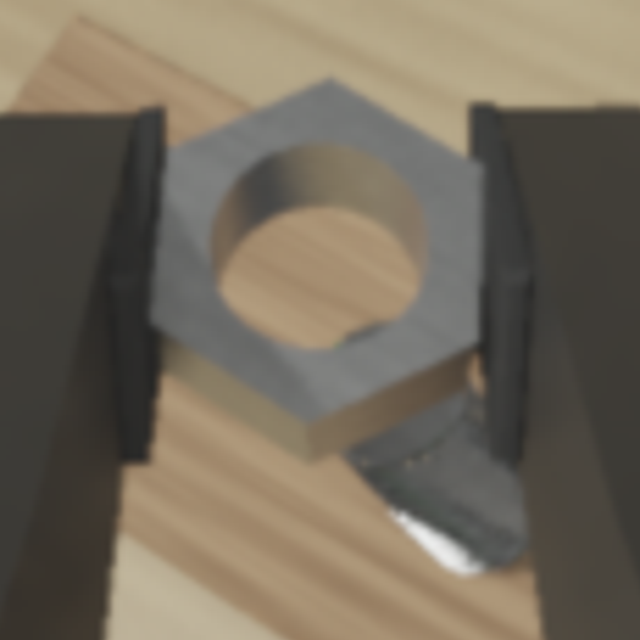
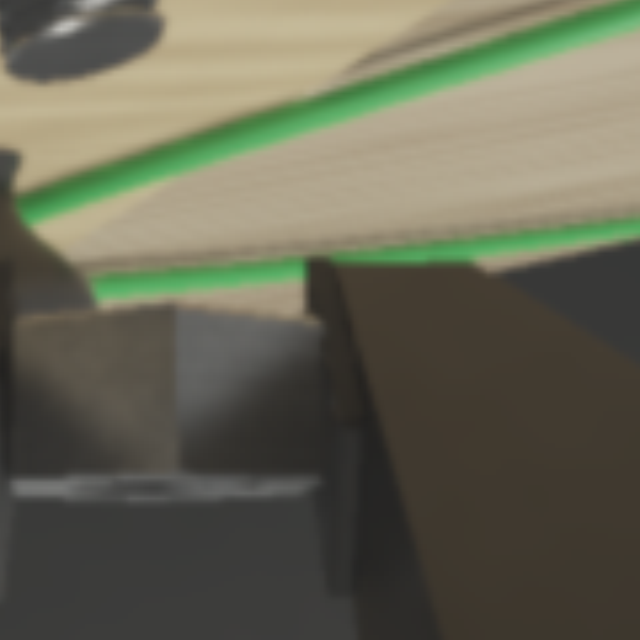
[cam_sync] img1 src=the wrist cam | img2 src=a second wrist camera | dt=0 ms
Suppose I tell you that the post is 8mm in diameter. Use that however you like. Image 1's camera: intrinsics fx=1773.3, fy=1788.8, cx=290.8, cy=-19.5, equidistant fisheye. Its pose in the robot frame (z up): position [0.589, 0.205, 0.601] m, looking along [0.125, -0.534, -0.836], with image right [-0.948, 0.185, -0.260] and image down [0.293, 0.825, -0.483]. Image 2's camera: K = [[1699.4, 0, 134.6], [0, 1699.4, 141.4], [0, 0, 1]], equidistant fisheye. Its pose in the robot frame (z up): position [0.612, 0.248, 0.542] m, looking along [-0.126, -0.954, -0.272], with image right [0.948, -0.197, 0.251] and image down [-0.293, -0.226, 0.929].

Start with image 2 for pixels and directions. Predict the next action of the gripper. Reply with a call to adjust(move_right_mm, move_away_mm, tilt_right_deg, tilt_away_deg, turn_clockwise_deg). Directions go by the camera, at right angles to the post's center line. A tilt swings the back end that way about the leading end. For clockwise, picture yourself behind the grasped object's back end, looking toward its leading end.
adjust(-0.1, -0.2, 14, 1, 0)
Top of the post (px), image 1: [386, 390]
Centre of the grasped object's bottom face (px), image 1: [320, 301]
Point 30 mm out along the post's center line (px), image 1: [203, 146]
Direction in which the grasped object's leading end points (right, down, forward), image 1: [0.02, 0.50, 0.87]
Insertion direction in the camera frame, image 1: [0.26, 0.48, 0.84]
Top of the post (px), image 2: [85, 52]
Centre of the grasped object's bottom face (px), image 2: [161, 332]
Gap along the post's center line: 13.2 mm
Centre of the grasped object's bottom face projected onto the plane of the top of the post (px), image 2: [87, 53]
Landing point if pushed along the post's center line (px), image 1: [385, 387]
